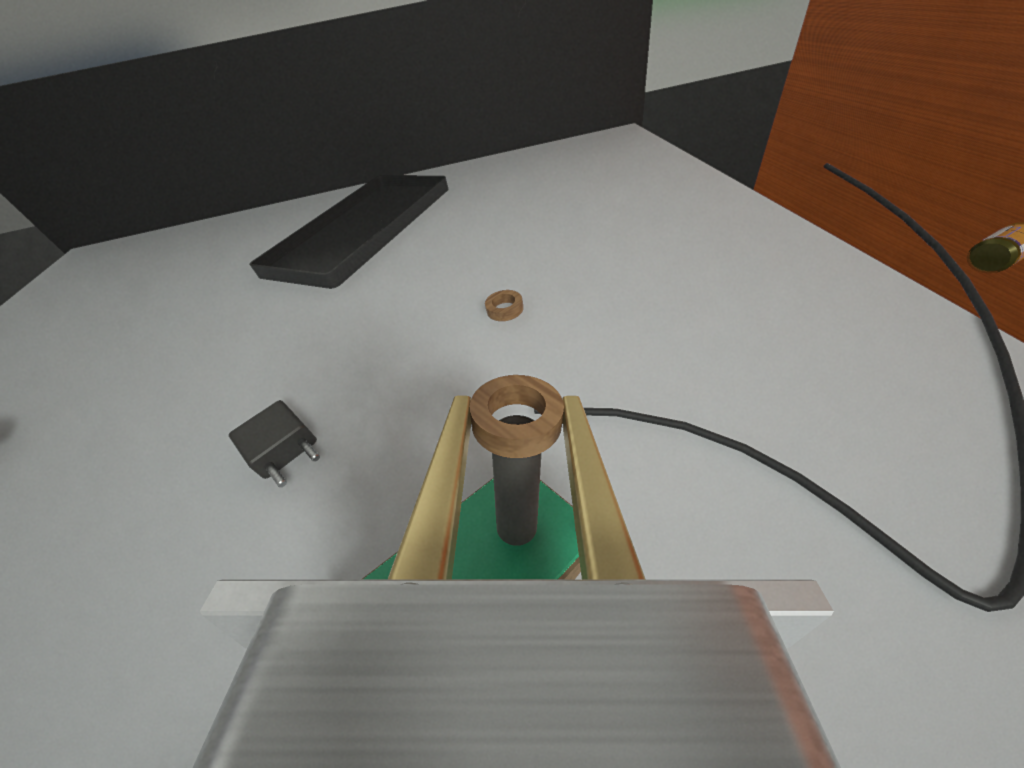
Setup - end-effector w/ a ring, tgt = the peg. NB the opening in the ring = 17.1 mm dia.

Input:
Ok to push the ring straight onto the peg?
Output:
Yes. It's lined up and straight, so guide it straight on.
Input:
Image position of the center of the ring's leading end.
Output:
(516, 423)
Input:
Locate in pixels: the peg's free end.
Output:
(516, 429)
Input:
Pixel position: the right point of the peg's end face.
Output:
(537, 429)
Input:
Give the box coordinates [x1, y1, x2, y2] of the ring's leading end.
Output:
[471, 394, 561, 458]
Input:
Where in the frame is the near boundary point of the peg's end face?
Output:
(516, 445)
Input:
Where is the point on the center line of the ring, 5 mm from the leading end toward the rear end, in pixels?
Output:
(516, 411)
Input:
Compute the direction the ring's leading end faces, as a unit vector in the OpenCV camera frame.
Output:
[0.00, 0.78, 0.63]
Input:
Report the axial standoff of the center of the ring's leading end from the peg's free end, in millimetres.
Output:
2.9
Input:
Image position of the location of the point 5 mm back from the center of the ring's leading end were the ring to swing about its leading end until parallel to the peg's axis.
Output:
(516, 411)
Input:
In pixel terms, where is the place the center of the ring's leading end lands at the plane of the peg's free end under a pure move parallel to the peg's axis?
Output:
(516, 429)
